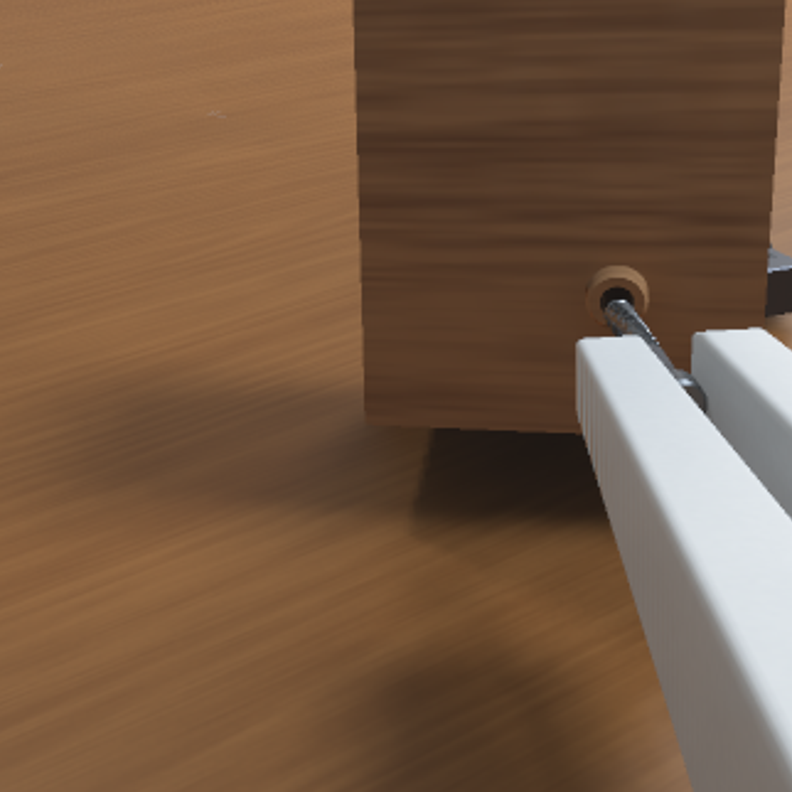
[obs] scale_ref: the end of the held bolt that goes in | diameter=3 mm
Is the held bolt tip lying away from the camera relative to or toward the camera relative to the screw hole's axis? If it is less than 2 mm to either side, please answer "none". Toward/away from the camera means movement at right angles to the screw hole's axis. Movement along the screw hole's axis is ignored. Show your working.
Leading end at [618, 313], screw hole at [617, 302]
Gap along the axis ≈ 5.5 mm
Pushed straight in, it lands at [617, 294]
Its miss has a component of 8.0 px toward the camera
Scale that way ≈ 9.28 px/mm
Offset = 8.0 / 9.28 = 0.9 mm
So: none
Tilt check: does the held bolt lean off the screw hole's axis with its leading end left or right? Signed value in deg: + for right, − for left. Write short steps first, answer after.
Leading end at [618, 313]
10 mm back along its center line: [643, 350]
If it were straight, that would be at [620, 350]
The difference has a component of 23.0 px right
At about 11.29 px/mm, that's 23.0 / 11.29 = 2.0 mm
Its back end leans asin(2.0 / 10) = 12° that way, so its leading end points left
So: -12
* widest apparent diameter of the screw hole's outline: 35 px
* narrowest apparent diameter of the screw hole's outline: 32 px
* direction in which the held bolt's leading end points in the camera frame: [0.03, -0.34, 0.94]
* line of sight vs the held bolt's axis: 24 degrees
